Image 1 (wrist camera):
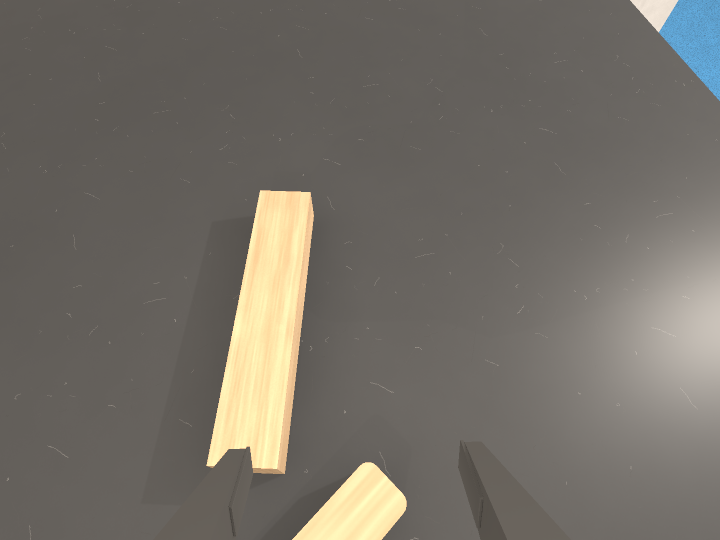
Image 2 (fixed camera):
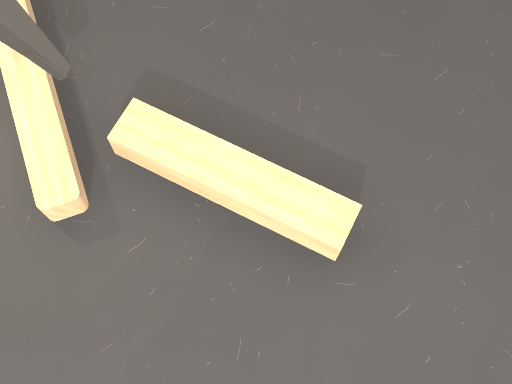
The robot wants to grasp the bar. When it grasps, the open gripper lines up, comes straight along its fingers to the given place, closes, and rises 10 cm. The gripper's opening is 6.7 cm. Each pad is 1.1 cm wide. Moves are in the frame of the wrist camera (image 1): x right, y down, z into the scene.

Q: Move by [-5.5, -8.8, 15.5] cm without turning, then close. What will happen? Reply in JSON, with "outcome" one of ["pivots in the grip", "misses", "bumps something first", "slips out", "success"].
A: {"outcome": "success"}

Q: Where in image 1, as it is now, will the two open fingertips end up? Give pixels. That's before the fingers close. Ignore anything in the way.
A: [227, 229] and [326, 227]

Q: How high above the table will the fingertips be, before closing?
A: 1.2 cm

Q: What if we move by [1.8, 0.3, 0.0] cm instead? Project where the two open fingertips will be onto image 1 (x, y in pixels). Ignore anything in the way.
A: [308, 469] and [515, 462]

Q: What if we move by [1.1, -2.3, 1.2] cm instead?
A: [290, 379] and [481, 374]

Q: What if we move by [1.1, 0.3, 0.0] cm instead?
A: [286, 469] and [493, 463]

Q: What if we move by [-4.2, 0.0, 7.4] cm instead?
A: [202, 395] and [340, 391]

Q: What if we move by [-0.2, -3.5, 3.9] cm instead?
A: [269, 334] and [432, 330]

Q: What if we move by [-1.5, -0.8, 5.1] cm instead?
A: [245, 391] and [398, 387]

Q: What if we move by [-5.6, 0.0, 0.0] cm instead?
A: [77, 459] and [285, 453]
